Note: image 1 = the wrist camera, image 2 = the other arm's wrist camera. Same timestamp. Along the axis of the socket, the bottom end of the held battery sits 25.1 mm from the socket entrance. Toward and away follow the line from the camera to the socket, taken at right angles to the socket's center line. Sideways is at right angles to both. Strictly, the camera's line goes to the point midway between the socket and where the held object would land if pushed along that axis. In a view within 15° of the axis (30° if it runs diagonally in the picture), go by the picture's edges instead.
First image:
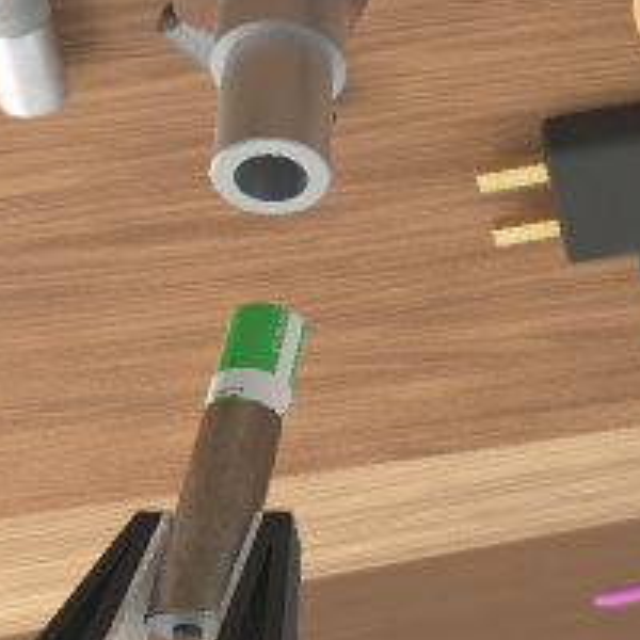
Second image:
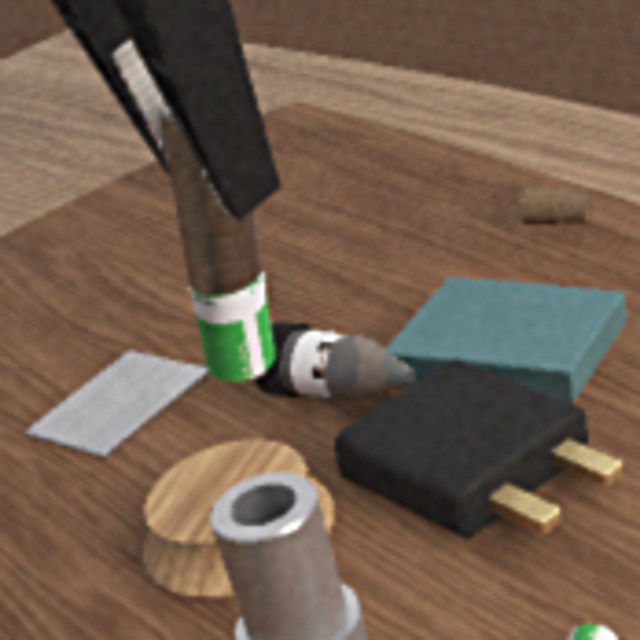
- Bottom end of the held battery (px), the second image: (240, 361)
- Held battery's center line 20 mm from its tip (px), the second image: (221, 250)
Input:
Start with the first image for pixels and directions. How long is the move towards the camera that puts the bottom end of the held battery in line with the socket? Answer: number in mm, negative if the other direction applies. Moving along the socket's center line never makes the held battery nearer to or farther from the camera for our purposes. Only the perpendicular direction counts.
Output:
3
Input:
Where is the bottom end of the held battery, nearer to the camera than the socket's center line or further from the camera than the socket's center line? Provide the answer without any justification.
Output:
Further
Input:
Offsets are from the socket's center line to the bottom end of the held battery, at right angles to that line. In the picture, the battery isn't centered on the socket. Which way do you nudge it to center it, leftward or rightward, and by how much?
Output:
Leftward, 1 mm
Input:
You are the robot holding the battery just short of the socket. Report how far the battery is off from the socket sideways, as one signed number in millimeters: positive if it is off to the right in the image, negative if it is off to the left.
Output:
+1 mm
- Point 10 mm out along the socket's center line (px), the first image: (267, 228)
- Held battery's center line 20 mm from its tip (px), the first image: (236, 447)
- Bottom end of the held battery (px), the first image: (269, 322)
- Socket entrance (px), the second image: (262, 504)
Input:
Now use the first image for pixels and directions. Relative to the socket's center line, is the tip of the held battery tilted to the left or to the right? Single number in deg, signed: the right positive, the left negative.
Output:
9
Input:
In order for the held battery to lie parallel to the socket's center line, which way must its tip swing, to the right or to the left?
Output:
Left
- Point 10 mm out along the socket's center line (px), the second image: (248, 453)
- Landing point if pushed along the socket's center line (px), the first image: (278, 190)
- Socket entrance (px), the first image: (271, 178)
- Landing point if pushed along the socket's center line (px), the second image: (276, 494)
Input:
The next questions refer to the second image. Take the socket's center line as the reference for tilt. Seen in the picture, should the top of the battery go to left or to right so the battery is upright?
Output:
left
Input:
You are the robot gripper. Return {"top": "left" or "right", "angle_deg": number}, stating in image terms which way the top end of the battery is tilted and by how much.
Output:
{"top": "right", "angle_deg": 3}
